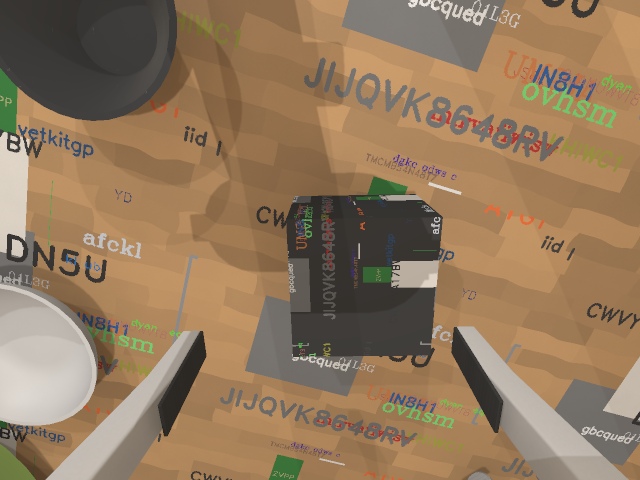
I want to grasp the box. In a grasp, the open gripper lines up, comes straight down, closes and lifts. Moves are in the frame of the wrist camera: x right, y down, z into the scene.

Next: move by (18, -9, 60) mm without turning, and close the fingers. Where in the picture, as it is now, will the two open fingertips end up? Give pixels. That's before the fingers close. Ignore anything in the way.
(279, 292) and (445, 289)

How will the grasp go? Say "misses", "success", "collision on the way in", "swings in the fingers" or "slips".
misses

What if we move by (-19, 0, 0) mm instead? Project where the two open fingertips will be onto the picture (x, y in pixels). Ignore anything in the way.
(149, 343) and (395, 339)
